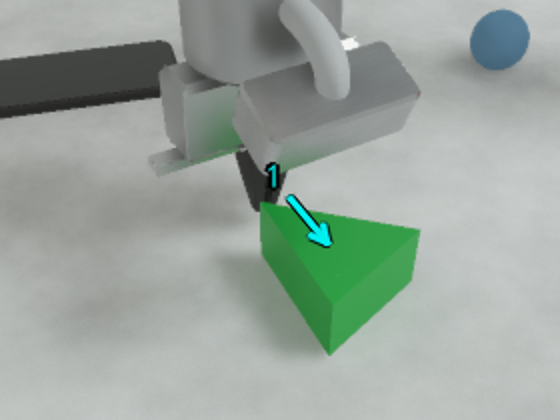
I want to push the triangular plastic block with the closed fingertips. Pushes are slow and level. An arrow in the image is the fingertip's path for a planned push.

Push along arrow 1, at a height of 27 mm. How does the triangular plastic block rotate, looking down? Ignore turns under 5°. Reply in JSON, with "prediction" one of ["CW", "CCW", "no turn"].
{"prediction": "CCW"}
